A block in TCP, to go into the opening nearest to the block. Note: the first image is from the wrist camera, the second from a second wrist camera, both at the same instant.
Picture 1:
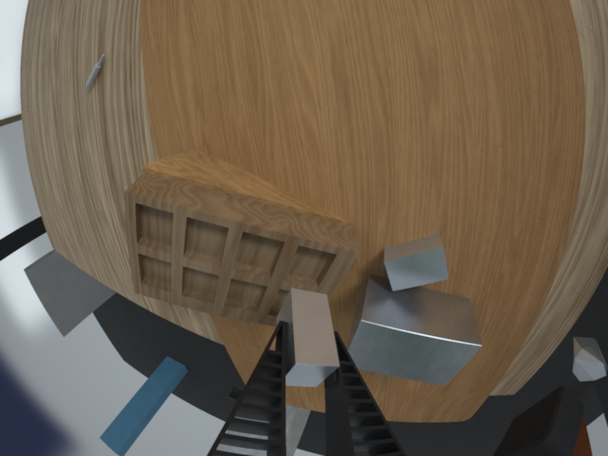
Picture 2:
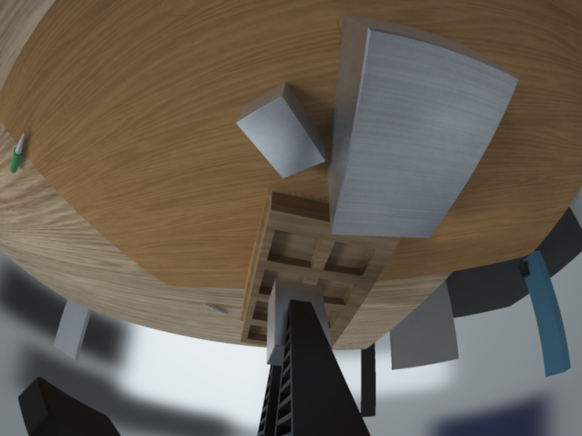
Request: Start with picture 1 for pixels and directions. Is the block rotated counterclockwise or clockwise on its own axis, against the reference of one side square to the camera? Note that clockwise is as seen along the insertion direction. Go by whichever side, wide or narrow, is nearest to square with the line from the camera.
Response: clockwise
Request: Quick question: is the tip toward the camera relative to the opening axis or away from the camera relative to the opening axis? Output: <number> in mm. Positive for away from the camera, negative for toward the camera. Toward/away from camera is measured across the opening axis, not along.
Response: -3
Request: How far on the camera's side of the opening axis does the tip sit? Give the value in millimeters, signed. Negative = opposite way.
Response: 3
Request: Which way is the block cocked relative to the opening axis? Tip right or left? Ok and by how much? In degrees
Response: 0 degrees
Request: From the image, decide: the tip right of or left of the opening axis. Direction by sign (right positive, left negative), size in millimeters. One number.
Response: -7
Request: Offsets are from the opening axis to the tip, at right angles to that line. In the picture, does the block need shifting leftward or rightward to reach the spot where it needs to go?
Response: It needs shifting rightward.
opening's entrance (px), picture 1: (309, 268)
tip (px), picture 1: (300, 306)
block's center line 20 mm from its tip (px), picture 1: (303, 336)
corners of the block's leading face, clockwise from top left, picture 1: (291, 287), (326, 294), (309, 321), (276, 316)
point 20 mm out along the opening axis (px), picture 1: (312, 291)
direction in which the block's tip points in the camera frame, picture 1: [-0.07, -0.57, 0.82]
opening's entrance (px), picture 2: (294, 250)
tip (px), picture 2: (294, 294)
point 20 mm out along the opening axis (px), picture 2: (296, 269)
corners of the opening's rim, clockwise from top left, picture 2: (275, 229), (323, 239), (311, 268), (266, 260)
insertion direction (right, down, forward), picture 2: [-0.04, -0.48, 0.87]
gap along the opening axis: 33 mm
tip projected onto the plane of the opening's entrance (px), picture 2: (291, 259)
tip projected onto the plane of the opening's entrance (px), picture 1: (297, 266)
